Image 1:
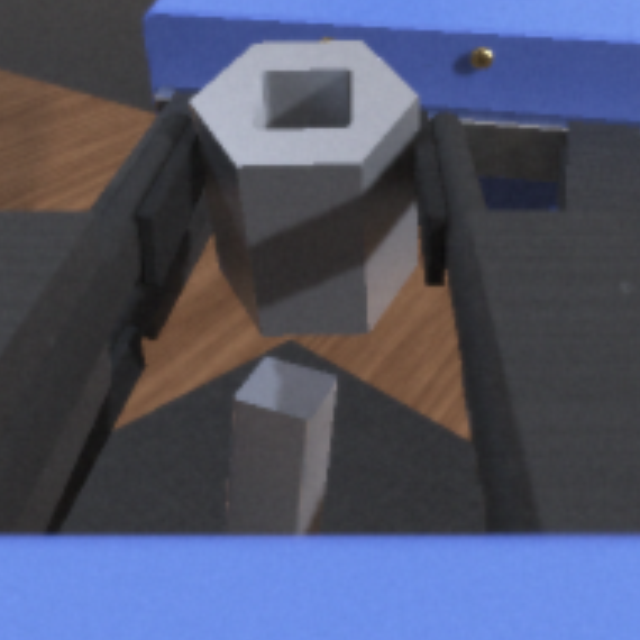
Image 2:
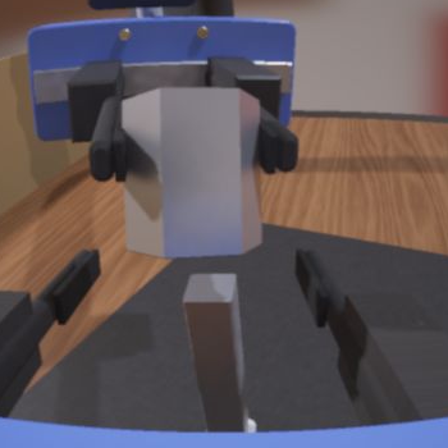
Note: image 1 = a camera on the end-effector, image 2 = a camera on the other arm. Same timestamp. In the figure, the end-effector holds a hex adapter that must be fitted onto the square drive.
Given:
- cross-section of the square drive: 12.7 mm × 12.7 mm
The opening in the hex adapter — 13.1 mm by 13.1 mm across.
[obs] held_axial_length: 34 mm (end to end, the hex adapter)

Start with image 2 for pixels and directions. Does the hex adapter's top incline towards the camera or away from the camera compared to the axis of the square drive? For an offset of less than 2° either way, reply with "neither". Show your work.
If it were straight, the hex adapter would be seen about 61° from end-on
It's seen about 81° from end-on
Its top leans 81 - 61 = 20° away from the camera, so its leading end points towards the camera
So: Away
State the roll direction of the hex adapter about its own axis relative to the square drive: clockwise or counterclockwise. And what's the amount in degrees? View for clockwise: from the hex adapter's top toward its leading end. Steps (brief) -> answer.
Across its leading end, its midline runs from [130, 250] to [257, 244]
Matched to the square drive, that would run from [134, 247] to [259, 247]
So it's rolled about 18° counterclockwise
So: Counterclockwise, 18°
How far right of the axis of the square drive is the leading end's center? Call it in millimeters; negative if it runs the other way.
-2.3
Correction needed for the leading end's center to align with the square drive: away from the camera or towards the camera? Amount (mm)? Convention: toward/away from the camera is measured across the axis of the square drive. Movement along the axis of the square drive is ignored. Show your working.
Image 2: leading end at [195, 247], square drive at [210, 287]
Image 1: leading end at [318, 267], square drive at [287, 387]
Let g be the gap along the axis, d the offset away from image 2's camera, and s the offset to the right in image 2
s ≈ -2.3 mm
In image 2 it looks 9.4 mm out along the axis: 0.82 g + 0.57 d + 0.01 s = 9.4
In image 1 it looks 18.4 mm out along the axis: 0.83 g - 0.56 d + 0.06 s = 18.4
Solving: g = 17.0 mm, d = -7.9 mm
So: Away, 7.9 mm
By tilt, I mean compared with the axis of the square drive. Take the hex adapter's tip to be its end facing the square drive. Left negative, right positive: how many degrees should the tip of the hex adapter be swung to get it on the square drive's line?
6°
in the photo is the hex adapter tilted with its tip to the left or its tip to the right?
left
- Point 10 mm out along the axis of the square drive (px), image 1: [292, 330]
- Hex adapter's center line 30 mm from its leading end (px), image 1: [305, 119]
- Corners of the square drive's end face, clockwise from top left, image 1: [265, 356], [339, 376], [311, 421], [232, 398]
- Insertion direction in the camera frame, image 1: [-0.11, 0.95, 0.31]
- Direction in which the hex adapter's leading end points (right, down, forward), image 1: [0.03, 0.79, 0.62]
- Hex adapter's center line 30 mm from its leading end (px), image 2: [192, 115]
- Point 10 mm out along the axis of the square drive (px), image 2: [206, 255]
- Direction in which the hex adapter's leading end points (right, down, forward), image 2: [0.02, 0.99, 0.15]
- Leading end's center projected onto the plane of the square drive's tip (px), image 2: [203, 306]
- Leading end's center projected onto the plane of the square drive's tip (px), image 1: [309, 360]
